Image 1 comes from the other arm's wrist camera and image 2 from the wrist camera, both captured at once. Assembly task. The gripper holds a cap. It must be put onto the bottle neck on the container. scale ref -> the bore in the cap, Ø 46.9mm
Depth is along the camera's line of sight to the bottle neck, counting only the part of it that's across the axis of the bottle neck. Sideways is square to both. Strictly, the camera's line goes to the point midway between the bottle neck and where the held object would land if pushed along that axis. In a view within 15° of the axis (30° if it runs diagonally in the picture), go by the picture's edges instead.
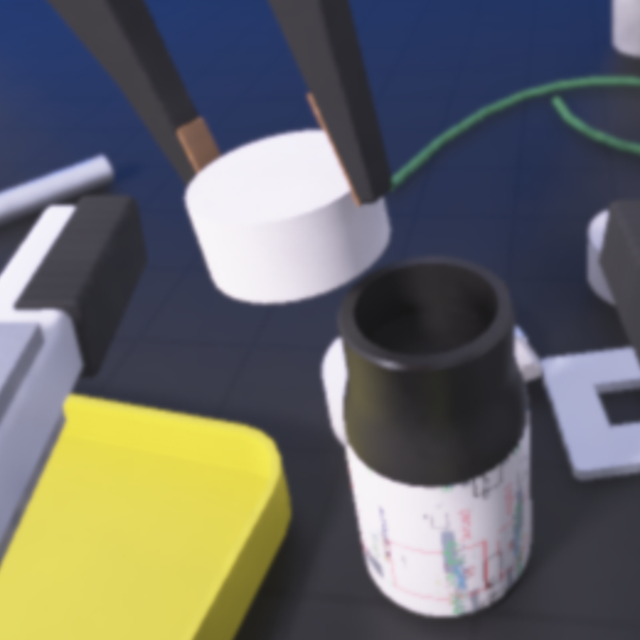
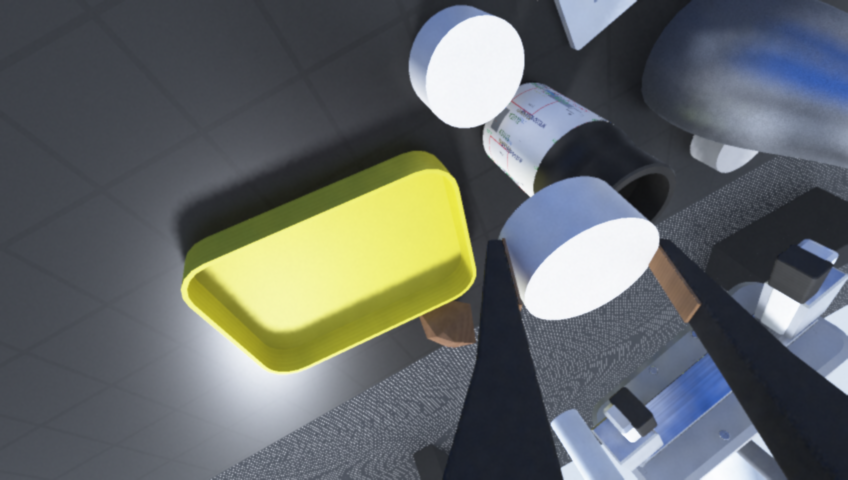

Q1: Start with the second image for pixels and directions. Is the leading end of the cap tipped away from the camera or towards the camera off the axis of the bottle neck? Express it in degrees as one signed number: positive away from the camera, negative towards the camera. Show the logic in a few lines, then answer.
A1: If it were straight, the cap would be seen about 56° from end-on
It's seen about 54° from end-on
Its back end leans 56 - 54 = 2° towards the camera, so its leading end points away from the camera
=> 2
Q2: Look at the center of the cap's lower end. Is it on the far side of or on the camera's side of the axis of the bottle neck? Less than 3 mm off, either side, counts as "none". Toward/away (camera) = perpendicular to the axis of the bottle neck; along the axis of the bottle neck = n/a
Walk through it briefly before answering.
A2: The second image: leading end at (555, 230), bottle neck at (632, 210)
The first image: leading end at (302, 246), bottle neck at (425, 305)
Let g be the gap along the axis, d the offset away from the second image's camera, and s the offset downward in the second image
s ≈ 25.5 mm
In the second image it looks -14.8 mm out along the axis: 0.87 g + 0.49 d - 0.04 s = -14.8
In the first image it looks 19.6 mm out along the axis: 0.78 g - 0.6 d - 0.15 s = 19.6
Solving: g = 3.6 mm, d = -34.4 mm
=> Camera's side
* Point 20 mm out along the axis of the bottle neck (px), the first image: (419, 239)
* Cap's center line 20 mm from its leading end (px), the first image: (284, 185)
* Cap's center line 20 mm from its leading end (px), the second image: (585, 266)
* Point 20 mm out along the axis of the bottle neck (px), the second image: (669, 239)
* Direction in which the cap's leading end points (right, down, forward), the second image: [-0.27, -0.65, 0.71]
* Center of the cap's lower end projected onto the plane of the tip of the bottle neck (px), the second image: (550, 225)
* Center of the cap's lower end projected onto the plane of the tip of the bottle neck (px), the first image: (303, 256)
